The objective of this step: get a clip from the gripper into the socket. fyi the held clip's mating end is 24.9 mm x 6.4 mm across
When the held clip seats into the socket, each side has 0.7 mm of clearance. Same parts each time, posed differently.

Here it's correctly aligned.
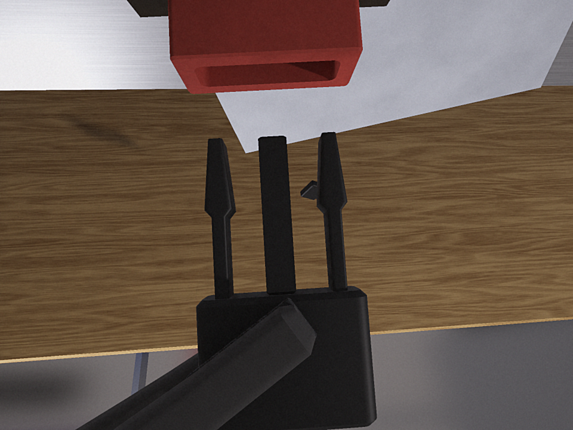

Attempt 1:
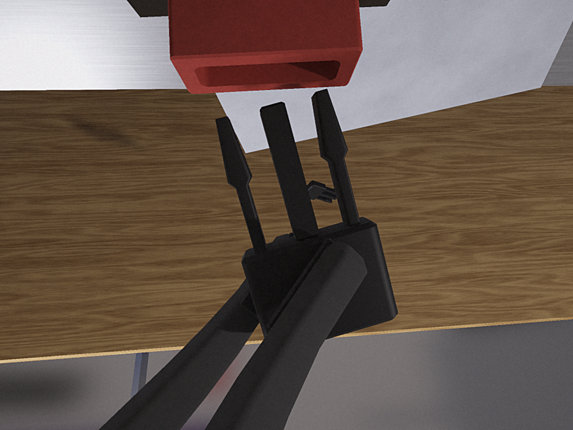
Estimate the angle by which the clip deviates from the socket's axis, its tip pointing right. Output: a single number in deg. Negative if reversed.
-12

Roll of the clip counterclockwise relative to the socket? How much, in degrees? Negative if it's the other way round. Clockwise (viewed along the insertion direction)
-1

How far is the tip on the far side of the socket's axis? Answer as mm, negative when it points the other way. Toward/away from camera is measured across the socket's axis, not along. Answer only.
5

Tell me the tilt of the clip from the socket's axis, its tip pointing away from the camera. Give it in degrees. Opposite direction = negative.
-14
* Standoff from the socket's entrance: 4 mm

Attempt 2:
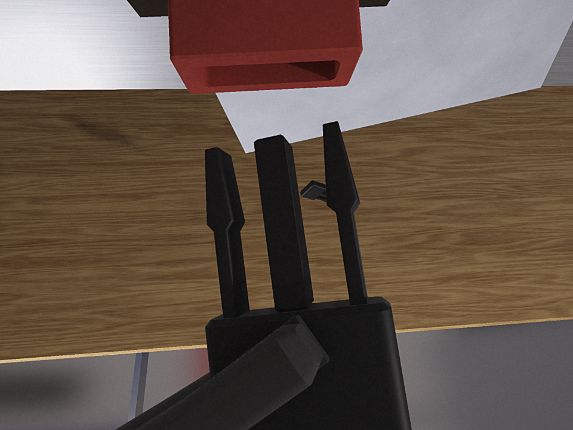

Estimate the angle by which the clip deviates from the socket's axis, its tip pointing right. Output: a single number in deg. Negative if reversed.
-4

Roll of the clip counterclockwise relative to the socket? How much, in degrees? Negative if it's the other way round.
15

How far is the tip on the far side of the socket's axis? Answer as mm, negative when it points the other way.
-5

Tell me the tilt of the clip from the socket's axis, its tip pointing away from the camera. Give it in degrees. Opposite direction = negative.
2
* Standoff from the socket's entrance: 15 mm

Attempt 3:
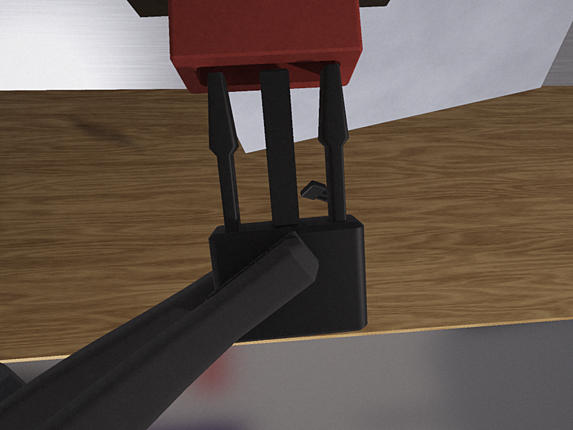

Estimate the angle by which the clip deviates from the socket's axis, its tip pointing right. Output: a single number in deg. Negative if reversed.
-1

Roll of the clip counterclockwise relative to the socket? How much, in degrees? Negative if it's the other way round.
-1

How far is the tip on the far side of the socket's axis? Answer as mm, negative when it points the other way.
-3

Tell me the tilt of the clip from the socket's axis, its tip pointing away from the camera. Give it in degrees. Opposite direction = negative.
-16
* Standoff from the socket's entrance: 1 mm

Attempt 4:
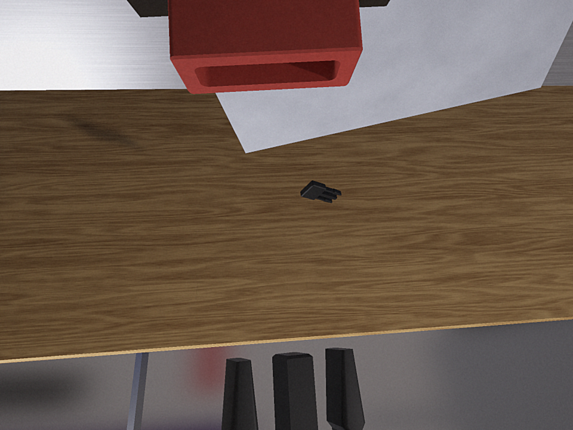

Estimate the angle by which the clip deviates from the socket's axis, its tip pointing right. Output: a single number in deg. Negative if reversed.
0

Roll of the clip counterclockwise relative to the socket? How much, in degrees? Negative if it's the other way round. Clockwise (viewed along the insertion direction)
-25

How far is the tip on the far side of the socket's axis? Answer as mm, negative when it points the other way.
2

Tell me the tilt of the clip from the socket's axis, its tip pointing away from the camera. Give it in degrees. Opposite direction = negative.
11
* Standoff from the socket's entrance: 51 mm

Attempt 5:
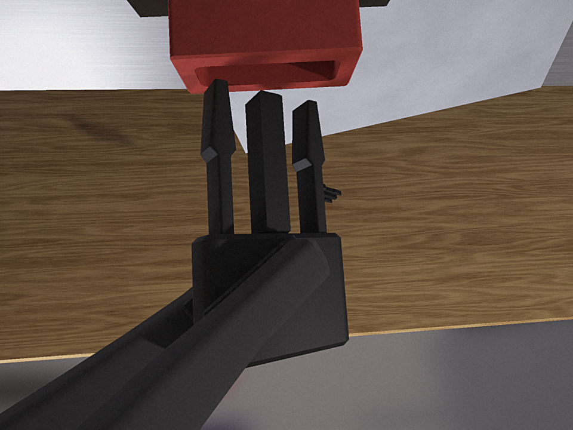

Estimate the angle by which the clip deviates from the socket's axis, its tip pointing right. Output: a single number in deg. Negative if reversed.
0

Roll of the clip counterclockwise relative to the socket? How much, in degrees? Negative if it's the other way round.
-31

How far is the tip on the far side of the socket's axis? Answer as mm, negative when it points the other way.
5

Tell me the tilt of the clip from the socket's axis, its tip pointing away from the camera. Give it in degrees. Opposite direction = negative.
2
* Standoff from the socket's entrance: 2 mm

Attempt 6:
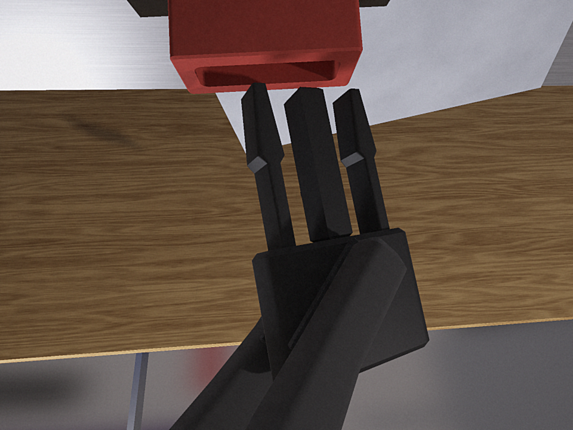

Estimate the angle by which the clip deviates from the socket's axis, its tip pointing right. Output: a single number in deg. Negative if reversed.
-7

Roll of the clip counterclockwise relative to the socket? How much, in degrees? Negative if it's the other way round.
-25

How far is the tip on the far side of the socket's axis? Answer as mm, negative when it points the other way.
0

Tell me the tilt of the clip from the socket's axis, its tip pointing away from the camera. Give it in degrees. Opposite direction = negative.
1
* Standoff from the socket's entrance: 4 mm

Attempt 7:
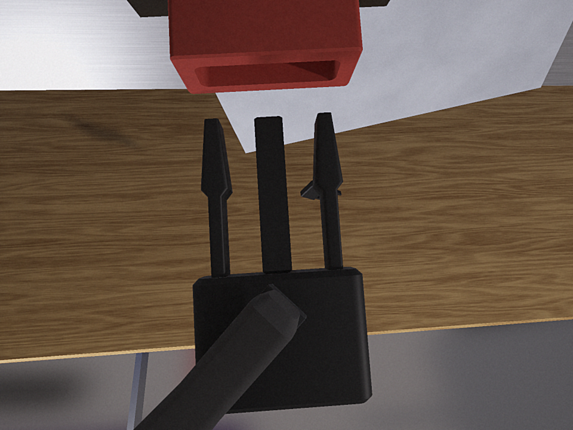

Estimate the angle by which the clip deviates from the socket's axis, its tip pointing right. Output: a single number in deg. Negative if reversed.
0

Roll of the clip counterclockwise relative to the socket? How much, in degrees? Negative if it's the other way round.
0

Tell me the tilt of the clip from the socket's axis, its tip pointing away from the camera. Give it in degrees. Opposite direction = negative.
0
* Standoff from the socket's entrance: 9 mm
